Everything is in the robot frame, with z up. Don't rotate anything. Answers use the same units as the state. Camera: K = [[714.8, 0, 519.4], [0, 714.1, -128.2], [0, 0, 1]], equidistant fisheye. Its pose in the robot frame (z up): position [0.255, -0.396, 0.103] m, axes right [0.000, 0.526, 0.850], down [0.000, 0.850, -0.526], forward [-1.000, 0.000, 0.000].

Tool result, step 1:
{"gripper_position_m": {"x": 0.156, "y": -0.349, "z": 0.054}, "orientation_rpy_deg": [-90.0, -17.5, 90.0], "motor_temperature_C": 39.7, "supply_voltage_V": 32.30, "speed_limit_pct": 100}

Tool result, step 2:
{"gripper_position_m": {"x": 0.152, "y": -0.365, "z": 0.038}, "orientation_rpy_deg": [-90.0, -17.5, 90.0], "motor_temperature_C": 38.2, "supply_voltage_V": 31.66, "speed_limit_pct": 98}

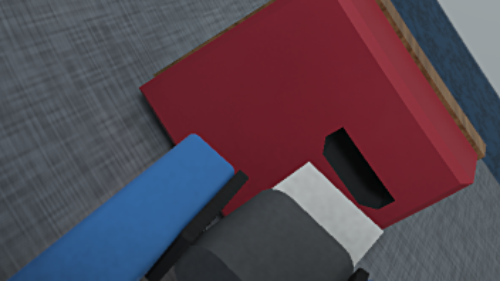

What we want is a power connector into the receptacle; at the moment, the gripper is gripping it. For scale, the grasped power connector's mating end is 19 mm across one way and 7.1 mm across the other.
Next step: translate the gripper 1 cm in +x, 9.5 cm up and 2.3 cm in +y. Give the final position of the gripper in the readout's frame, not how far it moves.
{"x": 0.162, "y": -0.342, "z": 0.133}
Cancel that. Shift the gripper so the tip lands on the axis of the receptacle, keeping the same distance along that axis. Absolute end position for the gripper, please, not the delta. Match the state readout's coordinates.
{"x": 0.152, "y": -0.365, "z": 0.038}
